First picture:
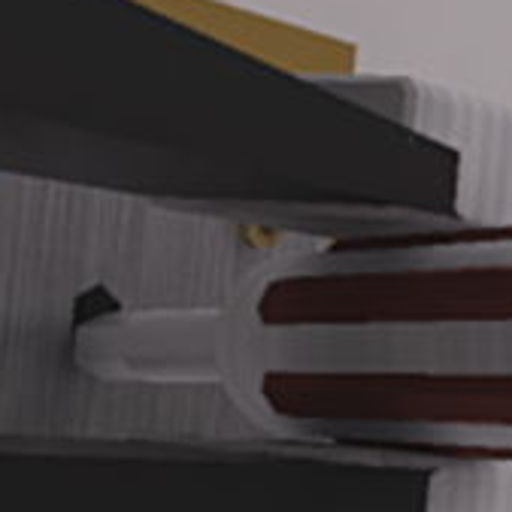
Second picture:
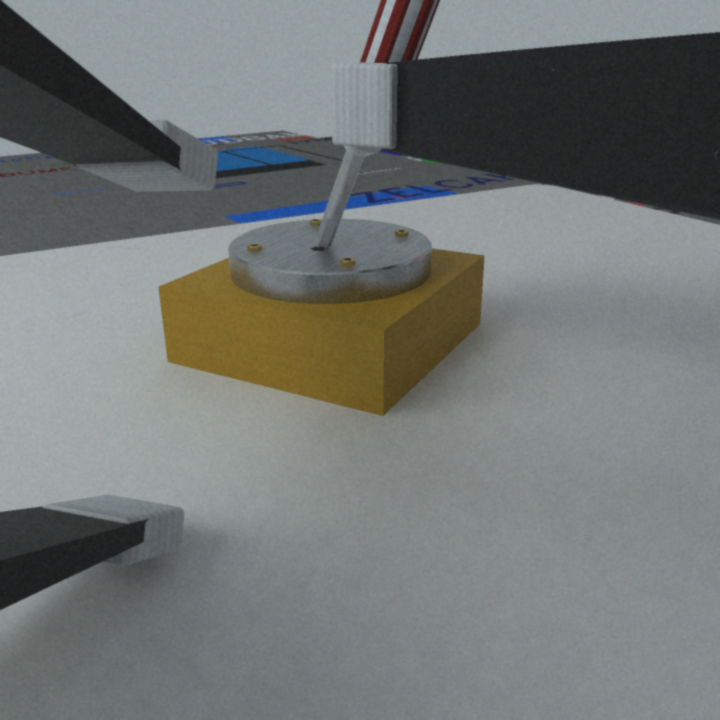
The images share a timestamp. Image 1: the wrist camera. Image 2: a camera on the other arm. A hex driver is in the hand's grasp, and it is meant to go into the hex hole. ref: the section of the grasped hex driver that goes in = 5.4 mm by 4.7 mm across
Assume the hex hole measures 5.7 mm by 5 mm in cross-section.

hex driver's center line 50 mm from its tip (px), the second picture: [378, 89]
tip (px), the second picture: [322, 243]
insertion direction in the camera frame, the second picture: [0.01, 0.91, 0.41]
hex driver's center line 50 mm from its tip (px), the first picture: [413, 344]
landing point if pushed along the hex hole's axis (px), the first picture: [93, 345]

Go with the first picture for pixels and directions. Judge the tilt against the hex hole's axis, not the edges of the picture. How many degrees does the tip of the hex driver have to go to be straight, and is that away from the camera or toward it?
23°, toward the camera

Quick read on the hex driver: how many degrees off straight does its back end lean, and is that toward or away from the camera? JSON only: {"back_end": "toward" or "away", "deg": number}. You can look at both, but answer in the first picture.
{"back_end": "toward", "deg": 23}
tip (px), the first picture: [103, 346]

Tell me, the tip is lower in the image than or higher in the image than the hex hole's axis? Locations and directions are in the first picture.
lower

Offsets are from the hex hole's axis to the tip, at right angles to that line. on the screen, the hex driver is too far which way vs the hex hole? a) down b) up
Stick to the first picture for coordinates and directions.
a

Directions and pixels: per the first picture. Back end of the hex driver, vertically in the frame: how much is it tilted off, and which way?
2°, up
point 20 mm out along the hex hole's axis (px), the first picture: [293, 332]
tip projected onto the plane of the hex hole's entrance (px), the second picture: [322, 246]
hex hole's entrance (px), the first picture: [96, 318]
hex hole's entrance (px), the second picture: [319, 248]
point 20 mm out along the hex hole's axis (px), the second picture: [317, 183]

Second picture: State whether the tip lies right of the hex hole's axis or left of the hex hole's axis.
right

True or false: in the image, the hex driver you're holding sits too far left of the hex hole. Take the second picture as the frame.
False
